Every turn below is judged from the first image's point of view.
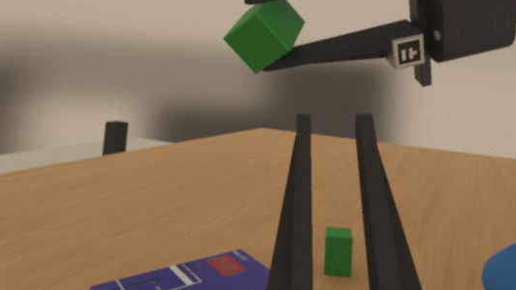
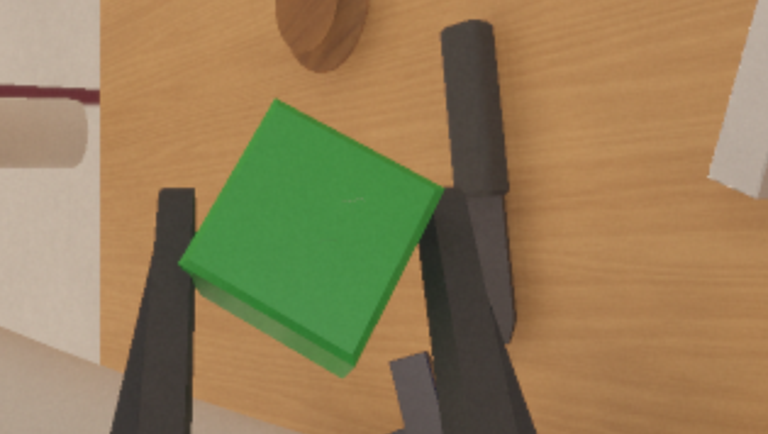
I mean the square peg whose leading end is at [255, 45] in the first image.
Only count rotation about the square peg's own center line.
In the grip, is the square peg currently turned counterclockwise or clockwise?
Counterclockwise

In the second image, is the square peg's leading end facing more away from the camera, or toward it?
Away

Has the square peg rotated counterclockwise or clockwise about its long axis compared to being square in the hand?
Counterclockwise
